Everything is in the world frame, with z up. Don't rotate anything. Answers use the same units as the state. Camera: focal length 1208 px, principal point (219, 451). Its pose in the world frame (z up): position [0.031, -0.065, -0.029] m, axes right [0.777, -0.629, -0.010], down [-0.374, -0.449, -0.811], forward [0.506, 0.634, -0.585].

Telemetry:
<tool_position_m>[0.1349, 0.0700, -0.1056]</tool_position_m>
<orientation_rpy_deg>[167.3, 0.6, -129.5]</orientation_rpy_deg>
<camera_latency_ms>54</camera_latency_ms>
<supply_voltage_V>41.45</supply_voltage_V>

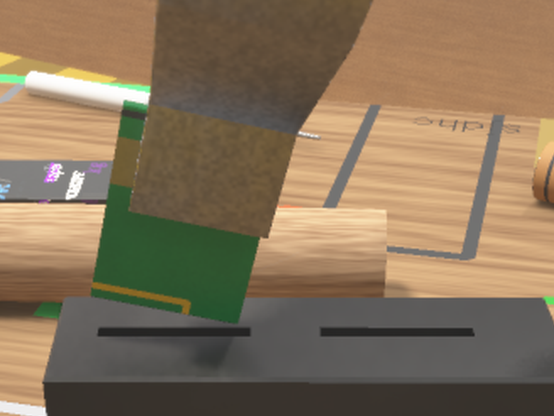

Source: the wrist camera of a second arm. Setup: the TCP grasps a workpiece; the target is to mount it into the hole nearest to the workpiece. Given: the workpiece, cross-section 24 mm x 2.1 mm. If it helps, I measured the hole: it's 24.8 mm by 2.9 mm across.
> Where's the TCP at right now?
[0.1349, 0.0700, -0.1056]
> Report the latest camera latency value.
54 ms
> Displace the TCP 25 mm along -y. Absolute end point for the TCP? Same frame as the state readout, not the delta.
[0.1349, 0.0450, -0.1056]
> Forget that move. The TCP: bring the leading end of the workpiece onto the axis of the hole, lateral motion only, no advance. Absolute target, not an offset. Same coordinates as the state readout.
[0.1360, 0.0692, -0.1056]
